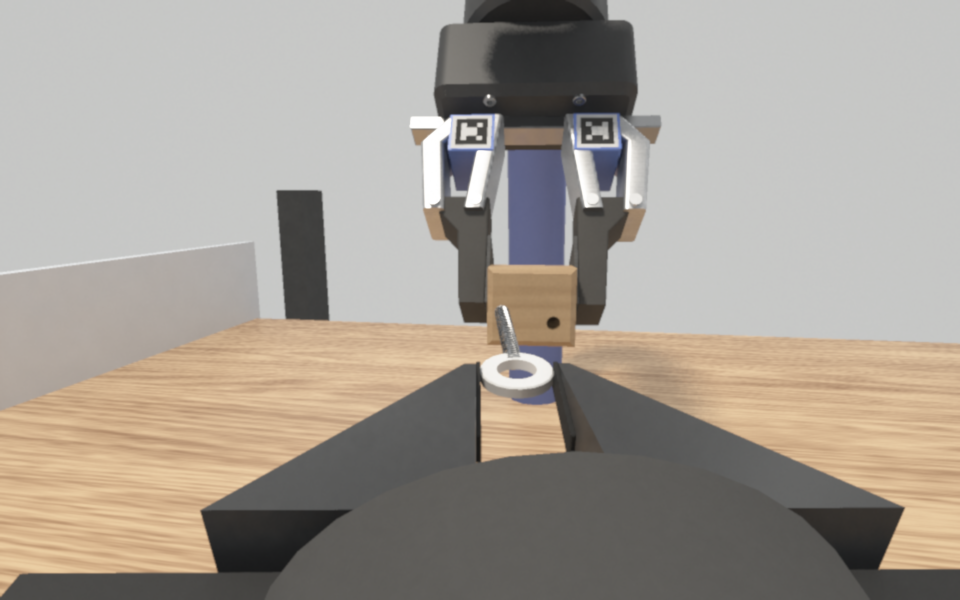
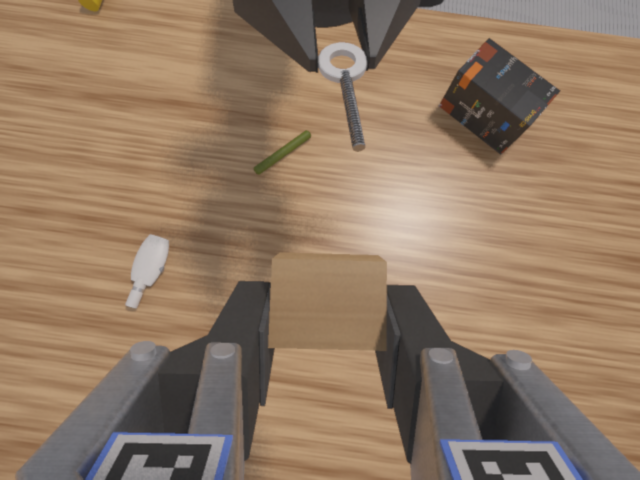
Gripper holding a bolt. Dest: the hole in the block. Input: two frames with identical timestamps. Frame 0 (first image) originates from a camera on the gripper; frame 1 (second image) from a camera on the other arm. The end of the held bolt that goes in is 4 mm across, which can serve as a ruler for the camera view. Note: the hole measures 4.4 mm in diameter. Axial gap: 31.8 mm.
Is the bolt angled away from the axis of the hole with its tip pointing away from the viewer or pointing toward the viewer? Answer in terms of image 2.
toward
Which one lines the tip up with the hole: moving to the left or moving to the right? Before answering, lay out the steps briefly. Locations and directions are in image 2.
Tip at (359, 148), hole at (302, 259)
Gap along the axis ≈ 31.8 mm
Pushed straight in, it lands at (357, 258)
Its miss has a component of 55.0 px to the right
Scale that way ≈ 3.54 px/mm
Offset = 55.0 / 3.54 = 15.5 mm
=> left
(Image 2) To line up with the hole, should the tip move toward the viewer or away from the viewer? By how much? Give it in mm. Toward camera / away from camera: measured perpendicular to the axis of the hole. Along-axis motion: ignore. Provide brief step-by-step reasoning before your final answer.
Tip at (359, 148), hole at (302, 259)
Gap along the axis ≈ 31.8 mm
Pushed straight in, it lands at (357, 258)
Its miss has a component of 2.8 px toward the viewer
Scale that way ≈ 0.41 px/mm
Offset = 2.8 / 0.41 = 6.8 mm
=> 6.8 mm away
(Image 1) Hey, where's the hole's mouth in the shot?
(553, 323)
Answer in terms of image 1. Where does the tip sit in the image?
(501, 311)
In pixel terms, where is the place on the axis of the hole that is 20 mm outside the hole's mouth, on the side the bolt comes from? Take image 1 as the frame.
(556, 333)
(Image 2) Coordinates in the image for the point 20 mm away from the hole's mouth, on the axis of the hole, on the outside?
(304, 193)
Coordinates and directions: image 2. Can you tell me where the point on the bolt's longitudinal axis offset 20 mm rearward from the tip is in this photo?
(348, 94)
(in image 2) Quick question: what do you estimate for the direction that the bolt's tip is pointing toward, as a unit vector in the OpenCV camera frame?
[0.12, 0.90, -0.42]
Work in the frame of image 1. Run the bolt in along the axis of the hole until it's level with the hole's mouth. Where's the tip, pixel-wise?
(506, 299)
